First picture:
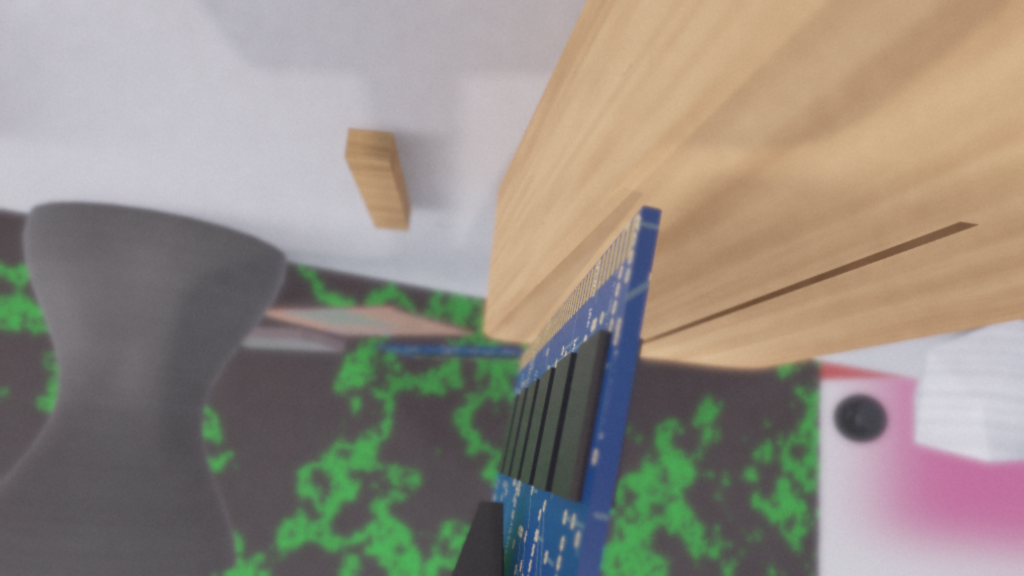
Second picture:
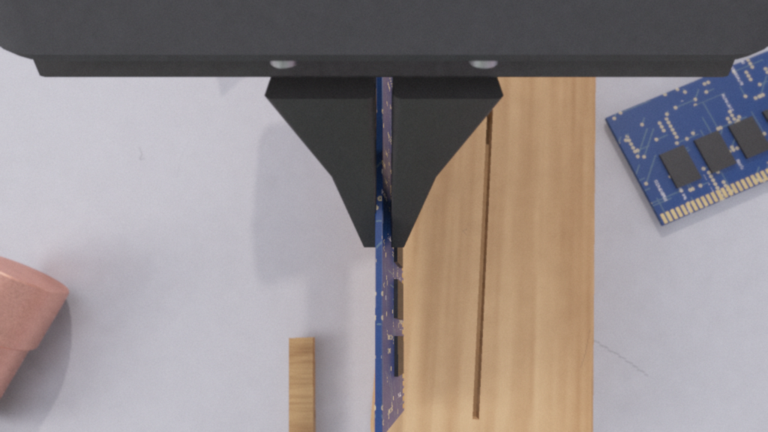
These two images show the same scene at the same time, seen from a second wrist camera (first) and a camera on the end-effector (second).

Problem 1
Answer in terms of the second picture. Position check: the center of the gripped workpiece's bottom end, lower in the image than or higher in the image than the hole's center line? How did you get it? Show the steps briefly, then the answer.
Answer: Leading end at [400, 244], hole at [483, 255]
Gap along the axis ≈ 3.3 mm
Pushed straight in, it lands at [400, 246]
Its miss has a component of 9.6 px toward the top of the picture
Scale that way ≈ 3.29 px/mm
Offset = 9.6 / 3.29 = 2.9 mm
Answer: higher

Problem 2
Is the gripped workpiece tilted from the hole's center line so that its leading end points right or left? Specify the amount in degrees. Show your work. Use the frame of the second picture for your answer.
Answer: Leading end at [400, 244]
30 mm back along its center line: [387, 225]
If it were straight, that would be at [401, 226]
The difference has a component of 13.9 px left
At about 4.08 px/mm, that's 13.9 / 4.08 = 3.4 mm
Its tail end leans asin(3.4 / 30) = 7° that way, so its leading end points right
Answer: right, 7 degrees

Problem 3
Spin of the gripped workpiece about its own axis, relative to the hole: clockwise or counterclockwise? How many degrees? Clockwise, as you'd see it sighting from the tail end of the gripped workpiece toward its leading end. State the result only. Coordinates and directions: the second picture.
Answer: counterclockwise, 5 degrees

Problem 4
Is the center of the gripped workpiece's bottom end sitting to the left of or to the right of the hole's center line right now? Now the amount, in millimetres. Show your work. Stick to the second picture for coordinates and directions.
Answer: Leading end at [400, 244], hole at [483, 255]
Gap along the axis ≈ 3.3 mm
Pushed straight in, it lands at [400, 246]
Its miss has a component of 82.7 px left
Scale that way ≈ 3.33 px/mm
Offset = 82.7 / 3.33 = 24.8 mm
Answer: left, 24.8 mm

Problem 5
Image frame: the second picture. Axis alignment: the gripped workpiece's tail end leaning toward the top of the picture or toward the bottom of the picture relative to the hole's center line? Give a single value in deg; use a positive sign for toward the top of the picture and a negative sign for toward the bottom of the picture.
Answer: +1
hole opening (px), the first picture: [728, 311]
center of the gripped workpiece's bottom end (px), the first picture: [562, 311]
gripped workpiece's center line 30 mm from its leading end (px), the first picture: [518, 532]
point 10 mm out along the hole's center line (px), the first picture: [726, 379]
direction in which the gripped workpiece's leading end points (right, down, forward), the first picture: [0.20, -0.95, 0.22]
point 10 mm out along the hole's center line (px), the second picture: [488, 251]
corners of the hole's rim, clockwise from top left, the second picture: [486, 115], [492, 115], [479, 412], [472, 411]
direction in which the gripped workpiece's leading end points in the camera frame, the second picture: [0.14, 0.21, 0.97]
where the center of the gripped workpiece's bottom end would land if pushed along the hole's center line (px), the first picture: [564, 288]
